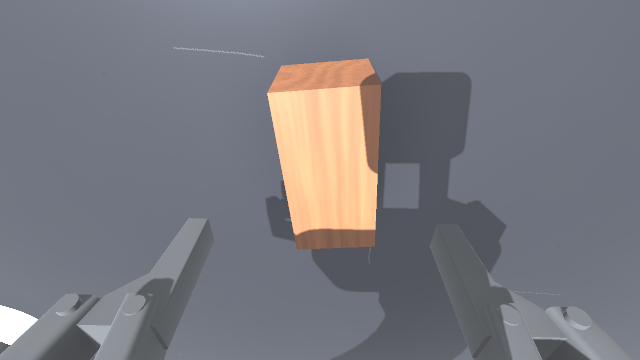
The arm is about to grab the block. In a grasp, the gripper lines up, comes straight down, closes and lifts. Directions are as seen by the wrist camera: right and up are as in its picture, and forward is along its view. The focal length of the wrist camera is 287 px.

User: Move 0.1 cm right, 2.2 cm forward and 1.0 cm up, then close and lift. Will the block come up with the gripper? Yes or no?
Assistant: No

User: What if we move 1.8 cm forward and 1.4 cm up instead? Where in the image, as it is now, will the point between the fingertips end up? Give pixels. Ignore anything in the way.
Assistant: (321, 188)

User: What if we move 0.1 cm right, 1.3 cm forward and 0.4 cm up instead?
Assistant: (325, 214)
